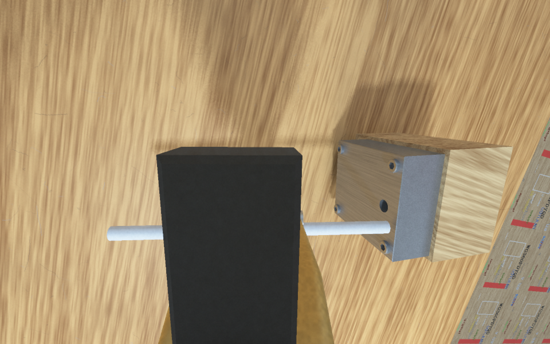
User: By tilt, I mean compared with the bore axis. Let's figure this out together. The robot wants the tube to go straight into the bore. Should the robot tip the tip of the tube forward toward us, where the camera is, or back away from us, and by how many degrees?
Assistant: Back away from us, 4 degrees.
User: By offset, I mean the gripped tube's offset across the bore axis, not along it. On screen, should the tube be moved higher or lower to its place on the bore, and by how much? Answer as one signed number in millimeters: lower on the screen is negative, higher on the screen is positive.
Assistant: +10.6 mm
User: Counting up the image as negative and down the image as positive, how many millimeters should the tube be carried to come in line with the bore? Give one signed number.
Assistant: -10.6 mm
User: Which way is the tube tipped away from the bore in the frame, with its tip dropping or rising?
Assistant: dropping
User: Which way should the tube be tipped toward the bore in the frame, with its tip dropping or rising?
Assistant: rising
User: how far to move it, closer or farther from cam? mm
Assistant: farther, 3.8 mm
